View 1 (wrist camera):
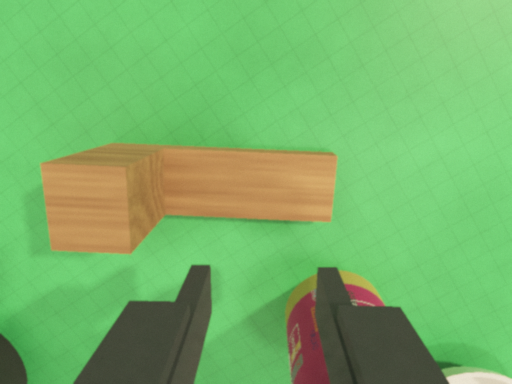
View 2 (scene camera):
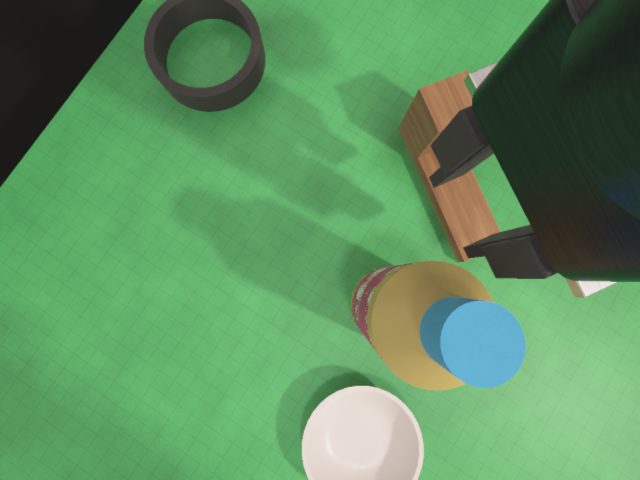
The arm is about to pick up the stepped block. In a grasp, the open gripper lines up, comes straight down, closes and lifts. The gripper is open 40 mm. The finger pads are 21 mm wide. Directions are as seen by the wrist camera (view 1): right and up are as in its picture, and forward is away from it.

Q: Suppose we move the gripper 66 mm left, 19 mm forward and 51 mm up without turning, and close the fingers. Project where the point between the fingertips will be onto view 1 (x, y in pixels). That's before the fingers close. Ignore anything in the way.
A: (113, 160)

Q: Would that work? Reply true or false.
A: true

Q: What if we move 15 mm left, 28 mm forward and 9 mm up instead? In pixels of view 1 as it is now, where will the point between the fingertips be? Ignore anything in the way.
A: (230, 251)

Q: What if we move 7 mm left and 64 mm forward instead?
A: (249, 256)

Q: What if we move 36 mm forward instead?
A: (261, 267)

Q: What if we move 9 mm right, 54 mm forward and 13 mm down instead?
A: (278, 284)
